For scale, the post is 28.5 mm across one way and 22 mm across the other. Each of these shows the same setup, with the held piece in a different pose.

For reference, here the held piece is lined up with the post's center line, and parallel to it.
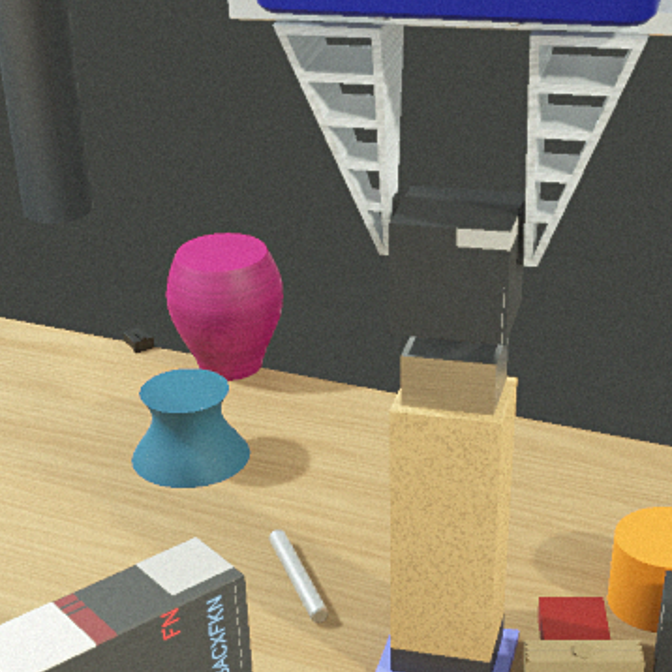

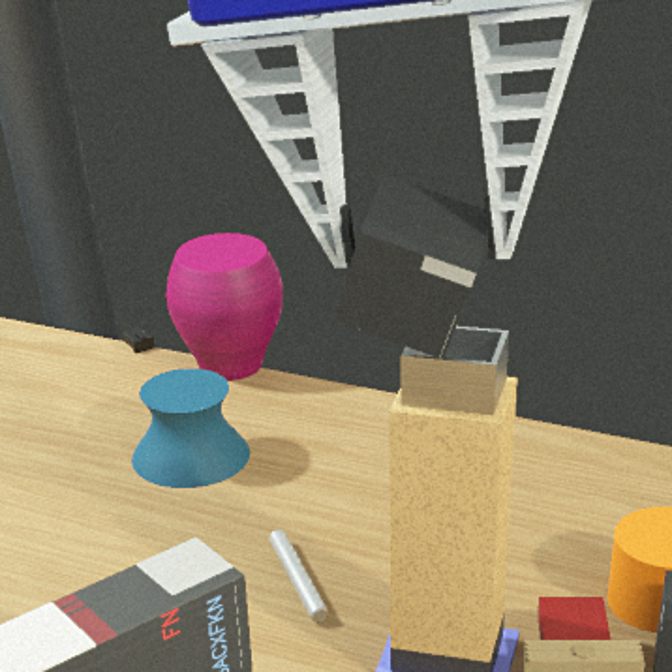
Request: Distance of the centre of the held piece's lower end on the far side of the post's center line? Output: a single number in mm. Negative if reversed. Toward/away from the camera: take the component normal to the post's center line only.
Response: 4.8

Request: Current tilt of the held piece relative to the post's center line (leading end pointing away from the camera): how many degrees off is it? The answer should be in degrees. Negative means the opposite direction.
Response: 17

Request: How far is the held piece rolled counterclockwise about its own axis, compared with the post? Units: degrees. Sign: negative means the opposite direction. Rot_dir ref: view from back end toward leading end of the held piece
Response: 1

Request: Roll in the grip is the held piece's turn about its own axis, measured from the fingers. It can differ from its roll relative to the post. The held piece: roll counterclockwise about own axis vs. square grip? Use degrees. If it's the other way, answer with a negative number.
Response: -4

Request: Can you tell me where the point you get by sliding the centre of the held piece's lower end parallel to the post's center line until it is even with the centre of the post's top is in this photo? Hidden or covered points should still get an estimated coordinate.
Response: [399, 335]

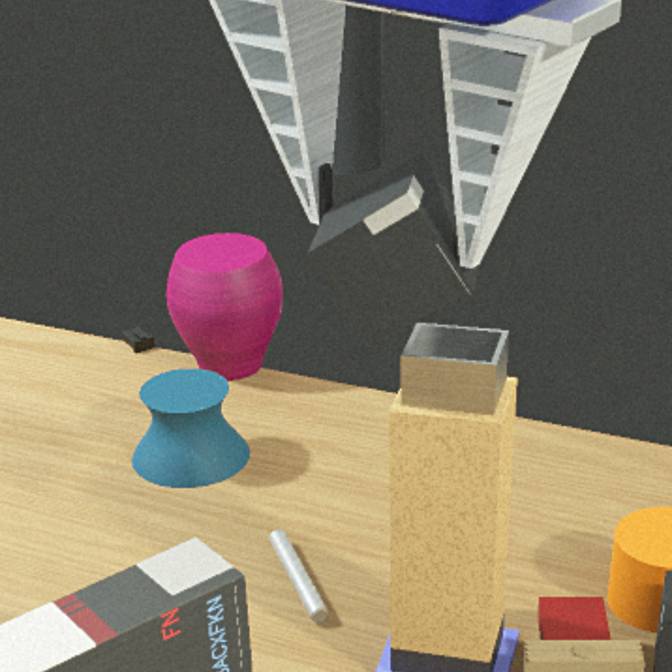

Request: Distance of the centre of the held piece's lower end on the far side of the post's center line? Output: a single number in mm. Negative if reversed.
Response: 0.3

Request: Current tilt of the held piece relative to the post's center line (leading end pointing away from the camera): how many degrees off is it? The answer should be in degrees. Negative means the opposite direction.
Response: -3

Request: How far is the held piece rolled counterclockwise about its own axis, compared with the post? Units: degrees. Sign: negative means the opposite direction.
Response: 4

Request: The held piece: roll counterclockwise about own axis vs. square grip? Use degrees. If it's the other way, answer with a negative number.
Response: 32

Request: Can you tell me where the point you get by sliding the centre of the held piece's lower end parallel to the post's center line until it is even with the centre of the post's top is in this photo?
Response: [429, 342]

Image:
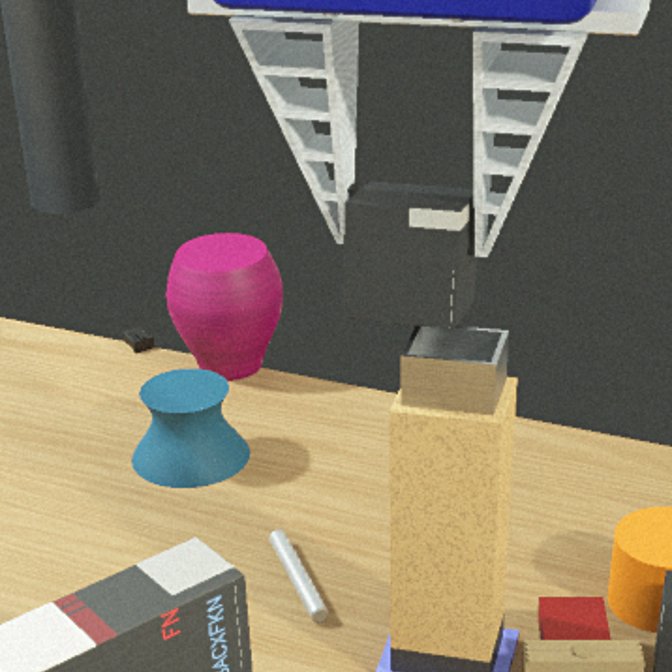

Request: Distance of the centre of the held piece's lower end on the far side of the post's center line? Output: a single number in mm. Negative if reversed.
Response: 10.5

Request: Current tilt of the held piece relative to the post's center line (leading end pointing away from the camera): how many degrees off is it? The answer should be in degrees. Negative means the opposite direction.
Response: -9

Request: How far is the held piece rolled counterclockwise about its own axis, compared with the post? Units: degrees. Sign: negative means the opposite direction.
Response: -2

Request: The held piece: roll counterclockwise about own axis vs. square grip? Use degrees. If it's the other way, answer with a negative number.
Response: 0

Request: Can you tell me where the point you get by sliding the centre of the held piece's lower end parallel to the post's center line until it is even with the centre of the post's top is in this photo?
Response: [409, 327]

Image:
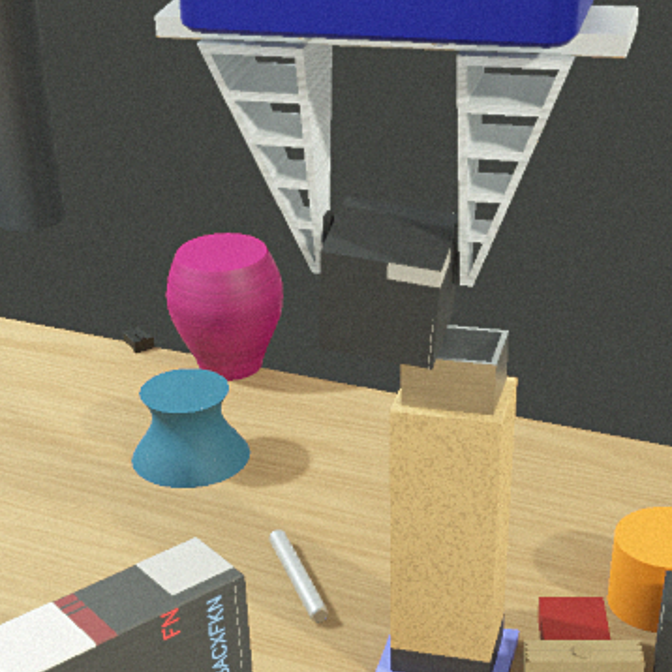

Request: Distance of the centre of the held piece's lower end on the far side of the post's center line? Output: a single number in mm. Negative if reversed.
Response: -3.1

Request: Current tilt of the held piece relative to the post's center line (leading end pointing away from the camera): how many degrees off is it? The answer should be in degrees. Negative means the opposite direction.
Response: 11

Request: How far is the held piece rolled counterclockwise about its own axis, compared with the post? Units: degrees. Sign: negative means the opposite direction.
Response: 0

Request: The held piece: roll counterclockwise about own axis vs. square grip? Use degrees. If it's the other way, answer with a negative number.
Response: 0

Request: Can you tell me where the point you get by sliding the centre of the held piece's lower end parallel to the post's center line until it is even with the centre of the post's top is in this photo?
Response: [386, 348]

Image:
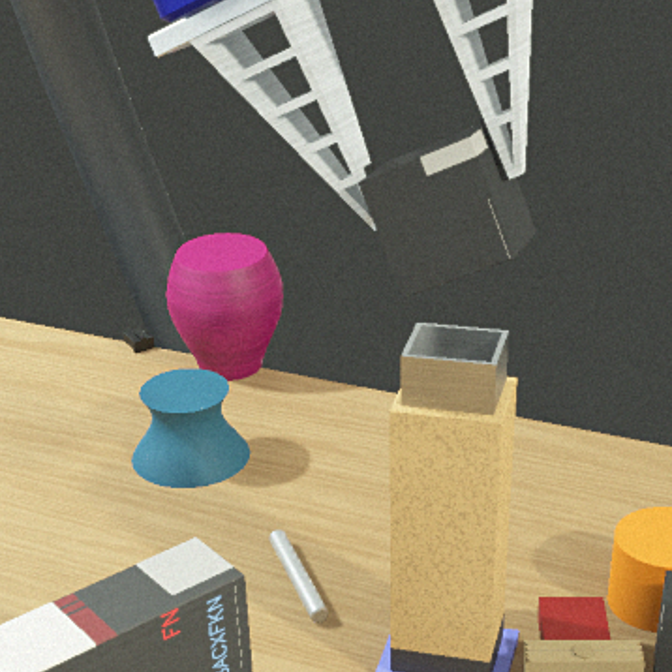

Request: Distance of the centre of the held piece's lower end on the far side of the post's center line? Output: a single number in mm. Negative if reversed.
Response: -4.8

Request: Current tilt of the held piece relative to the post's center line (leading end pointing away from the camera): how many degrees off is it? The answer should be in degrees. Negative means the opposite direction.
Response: -15

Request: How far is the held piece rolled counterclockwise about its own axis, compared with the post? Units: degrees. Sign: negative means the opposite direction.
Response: -2

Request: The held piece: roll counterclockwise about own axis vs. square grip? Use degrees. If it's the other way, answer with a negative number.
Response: 0

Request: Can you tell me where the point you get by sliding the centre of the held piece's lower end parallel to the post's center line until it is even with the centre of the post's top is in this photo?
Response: [467, 350]

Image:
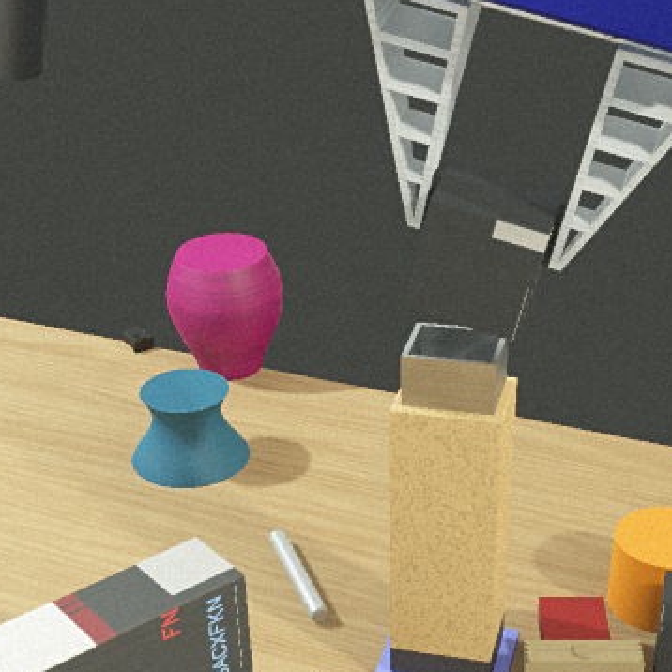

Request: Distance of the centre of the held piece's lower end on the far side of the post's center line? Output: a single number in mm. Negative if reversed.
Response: 2.4

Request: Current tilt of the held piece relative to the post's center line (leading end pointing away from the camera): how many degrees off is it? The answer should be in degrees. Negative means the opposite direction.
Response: 3

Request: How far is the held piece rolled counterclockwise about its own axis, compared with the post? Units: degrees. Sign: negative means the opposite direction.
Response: 0

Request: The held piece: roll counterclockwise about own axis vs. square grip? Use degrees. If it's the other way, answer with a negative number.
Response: 0

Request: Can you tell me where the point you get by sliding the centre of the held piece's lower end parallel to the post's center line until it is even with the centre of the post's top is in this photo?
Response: [467, 339]
